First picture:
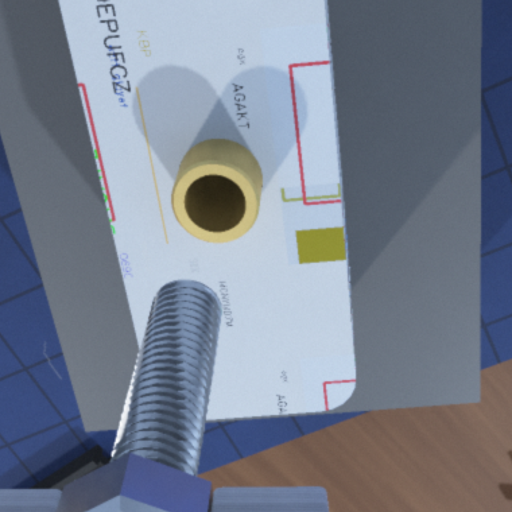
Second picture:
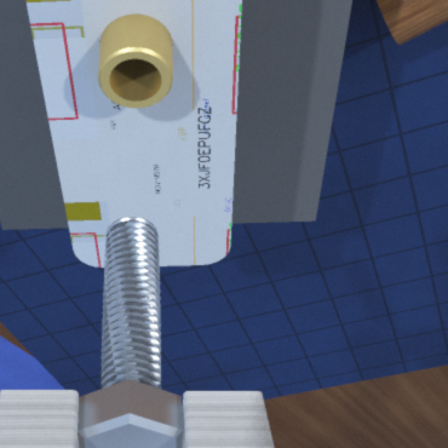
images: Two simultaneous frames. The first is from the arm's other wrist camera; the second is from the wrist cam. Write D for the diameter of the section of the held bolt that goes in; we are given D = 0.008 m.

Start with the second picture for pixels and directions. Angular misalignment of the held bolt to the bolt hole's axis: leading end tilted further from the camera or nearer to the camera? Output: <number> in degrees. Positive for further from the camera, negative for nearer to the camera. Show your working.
If it were straight, the held bolt would be seen about 49° from end-on
It's seen about 44° from end-on
Its rear end leans 49 - 44 = 5° nearer to the camera, so its leading end points further from the camera
Final answer: 5

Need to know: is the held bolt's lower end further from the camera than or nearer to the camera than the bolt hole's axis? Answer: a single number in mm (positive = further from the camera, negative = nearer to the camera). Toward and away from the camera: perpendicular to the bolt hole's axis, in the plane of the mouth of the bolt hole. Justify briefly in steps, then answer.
The second picture: leading end at [132, 234], bolt hole at [135, 80]
The first picture: leading end at [187, 307], bolt hole at [215, 203]
Let g be the gap along the axis, d the offset away from the second picture's camera, and s the offset to the right in the second picture
s ≈ 0.0 mm
In the second picture it looks 21.7 mm out along the axis: 0.63 g + 0.77 d = 21.7
In the first picture it looks 11.8 mm out along the axis: 0.41 g - 0.88 d + 0.25 s = 11.8
Solving: g = 32.4 mm, d = 1.7 mm
Final answer: 1.7

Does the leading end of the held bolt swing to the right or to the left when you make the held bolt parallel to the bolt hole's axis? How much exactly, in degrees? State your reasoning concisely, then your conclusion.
Leading end at [132, 234]
30 mm back along its center line: [131, 402]
If it were straight, that would be at [127, 413]
The difference has a component of 2.7 px to the right
At about 7.87 px/mm, that's 2.7 / 7.87 = 0.3 mm
Its rear end leans asin(0.3 / 30) = 1° that way, so its leading end points to the left
Final answer: right, 1°

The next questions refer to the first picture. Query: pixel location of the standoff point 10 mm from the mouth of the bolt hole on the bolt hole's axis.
[208, 234]

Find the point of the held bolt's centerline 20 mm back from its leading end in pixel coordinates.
[163, 425]

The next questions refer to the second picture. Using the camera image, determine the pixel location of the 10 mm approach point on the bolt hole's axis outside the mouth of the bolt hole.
[134, 121]

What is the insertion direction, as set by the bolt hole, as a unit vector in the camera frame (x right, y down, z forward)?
[0.01, -0.83, 0.55]

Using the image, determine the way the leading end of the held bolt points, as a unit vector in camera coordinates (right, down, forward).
[-0.01, -0.79, 0.62]

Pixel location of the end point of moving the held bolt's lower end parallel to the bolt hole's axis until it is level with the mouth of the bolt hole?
[135, 88]

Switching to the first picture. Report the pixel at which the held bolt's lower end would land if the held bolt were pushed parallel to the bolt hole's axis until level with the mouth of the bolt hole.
[214, 193]
